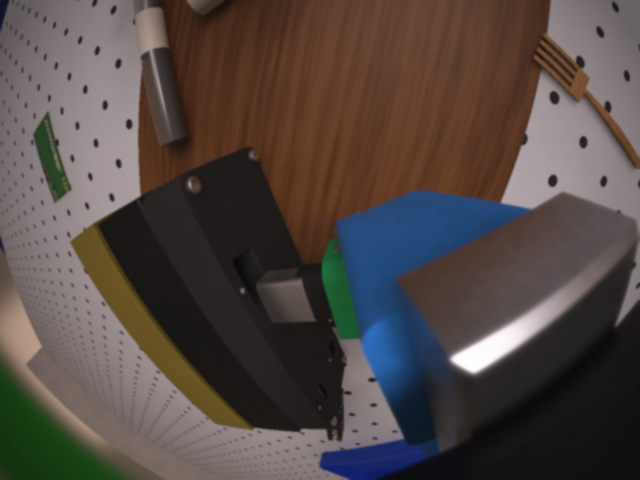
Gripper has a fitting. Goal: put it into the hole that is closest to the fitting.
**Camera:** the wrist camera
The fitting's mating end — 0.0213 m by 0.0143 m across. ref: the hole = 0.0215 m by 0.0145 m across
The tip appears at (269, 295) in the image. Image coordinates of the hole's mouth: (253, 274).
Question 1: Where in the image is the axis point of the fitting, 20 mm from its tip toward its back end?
(313, 292)
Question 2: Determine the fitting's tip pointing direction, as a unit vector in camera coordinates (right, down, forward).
[-0.95, 0.14, 0.27]
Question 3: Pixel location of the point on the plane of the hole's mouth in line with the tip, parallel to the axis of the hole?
(266, 295)
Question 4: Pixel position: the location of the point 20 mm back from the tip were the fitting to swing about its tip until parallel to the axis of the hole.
(311, 287)
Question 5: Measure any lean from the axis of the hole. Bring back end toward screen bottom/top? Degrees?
Toward screen top, 5°
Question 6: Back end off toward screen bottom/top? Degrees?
Toward screen bottom, 5°
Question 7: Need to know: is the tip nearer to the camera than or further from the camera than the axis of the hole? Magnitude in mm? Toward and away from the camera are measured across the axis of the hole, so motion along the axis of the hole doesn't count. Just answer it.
7.3 mm further
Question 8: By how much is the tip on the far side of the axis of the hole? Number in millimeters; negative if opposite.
7.3
